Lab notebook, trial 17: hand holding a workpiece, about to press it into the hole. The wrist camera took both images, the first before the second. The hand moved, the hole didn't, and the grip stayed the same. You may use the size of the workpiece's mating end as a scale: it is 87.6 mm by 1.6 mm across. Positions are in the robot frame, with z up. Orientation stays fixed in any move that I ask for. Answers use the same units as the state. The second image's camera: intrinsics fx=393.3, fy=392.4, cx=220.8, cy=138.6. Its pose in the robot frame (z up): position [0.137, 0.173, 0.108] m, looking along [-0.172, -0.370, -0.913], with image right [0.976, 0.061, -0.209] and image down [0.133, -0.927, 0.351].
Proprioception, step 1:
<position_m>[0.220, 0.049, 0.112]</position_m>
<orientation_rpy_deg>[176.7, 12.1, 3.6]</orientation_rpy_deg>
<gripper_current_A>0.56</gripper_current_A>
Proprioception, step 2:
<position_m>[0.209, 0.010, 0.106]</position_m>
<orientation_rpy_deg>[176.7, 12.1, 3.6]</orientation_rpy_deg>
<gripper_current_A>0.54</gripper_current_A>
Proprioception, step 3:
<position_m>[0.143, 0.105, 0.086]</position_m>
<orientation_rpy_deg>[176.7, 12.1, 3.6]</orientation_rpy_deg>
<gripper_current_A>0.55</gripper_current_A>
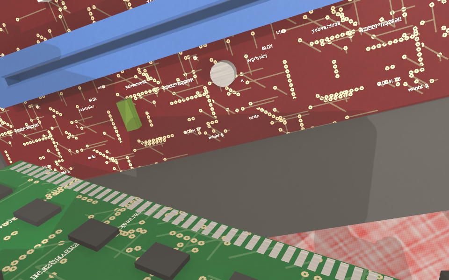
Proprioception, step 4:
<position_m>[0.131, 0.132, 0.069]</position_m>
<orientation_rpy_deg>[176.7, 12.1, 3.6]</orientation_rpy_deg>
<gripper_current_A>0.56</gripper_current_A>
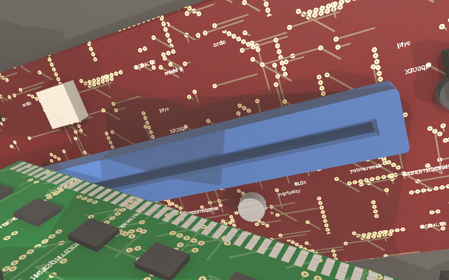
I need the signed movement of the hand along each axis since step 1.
[-0.089, 0.083, -0.043]
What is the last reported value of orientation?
[176.7, 12.1, 3.6]
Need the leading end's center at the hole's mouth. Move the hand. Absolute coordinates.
[0.124, 0.131, 0.053]
